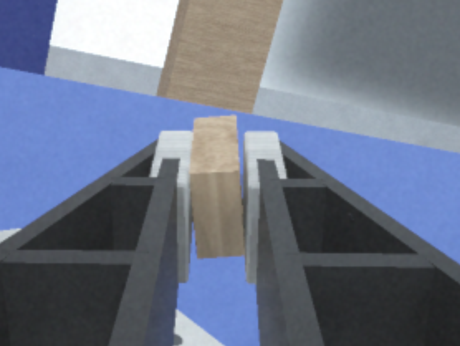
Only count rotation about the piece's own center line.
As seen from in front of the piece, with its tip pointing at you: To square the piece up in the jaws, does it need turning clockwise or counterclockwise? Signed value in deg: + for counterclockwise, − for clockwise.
5
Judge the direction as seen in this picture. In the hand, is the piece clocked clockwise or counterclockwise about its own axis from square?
counterclockwise
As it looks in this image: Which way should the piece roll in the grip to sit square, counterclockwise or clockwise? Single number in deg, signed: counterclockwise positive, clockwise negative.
-5
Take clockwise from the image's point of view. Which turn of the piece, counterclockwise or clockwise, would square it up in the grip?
clockwise
